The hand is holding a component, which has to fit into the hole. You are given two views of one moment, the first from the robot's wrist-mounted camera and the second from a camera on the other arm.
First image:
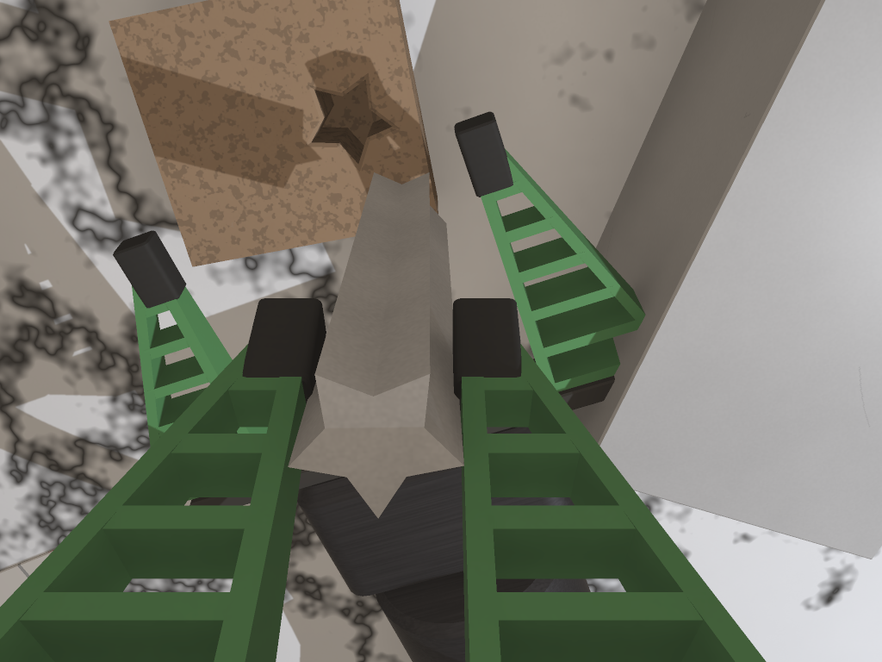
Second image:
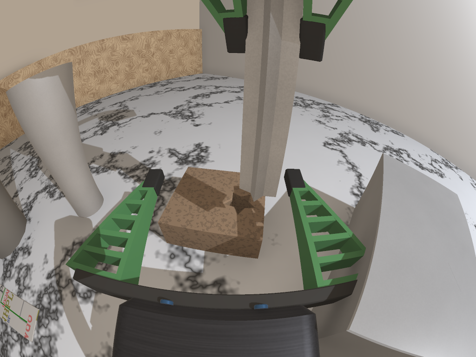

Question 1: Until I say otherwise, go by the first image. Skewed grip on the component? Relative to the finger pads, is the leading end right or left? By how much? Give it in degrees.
Left, 0.8°
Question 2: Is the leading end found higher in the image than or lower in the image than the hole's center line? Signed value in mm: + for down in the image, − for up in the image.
15.9
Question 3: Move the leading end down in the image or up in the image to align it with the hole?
Up
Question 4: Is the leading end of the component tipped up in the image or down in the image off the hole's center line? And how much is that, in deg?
Down, 0.3°
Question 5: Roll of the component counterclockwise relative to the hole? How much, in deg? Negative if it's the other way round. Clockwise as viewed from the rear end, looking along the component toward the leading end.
-10.7
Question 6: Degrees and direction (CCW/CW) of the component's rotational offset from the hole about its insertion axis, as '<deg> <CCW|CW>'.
10.7 CW
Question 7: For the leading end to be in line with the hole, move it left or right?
Left
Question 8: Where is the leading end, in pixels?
(402, 209)
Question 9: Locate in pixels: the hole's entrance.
(348, 121)
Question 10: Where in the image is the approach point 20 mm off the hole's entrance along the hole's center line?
(340, 135)
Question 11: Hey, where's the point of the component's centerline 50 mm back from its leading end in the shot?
(394, 281)
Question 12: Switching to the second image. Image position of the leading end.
(258, 188)
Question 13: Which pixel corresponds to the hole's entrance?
(240, 201)
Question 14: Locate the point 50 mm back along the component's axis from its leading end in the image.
(268, 103)
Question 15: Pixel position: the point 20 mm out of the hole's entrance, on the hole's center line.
(241, 181)
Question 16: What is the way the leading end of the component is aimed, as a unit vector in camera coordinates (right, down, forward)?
[-0.02, 0.79, 0.62]
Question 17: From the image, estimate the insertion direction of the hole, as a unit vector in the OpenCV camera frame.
[-0.02, 0.78, 0.62]
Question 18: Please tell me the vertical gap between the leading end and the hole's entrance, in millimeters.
31.1 mm
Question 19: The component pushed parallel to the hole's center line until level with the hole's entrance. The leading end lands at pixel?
(254, 222)
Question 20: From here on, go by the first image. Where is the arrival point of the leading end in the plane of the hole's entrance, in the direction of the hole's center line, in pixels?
(405, 179)
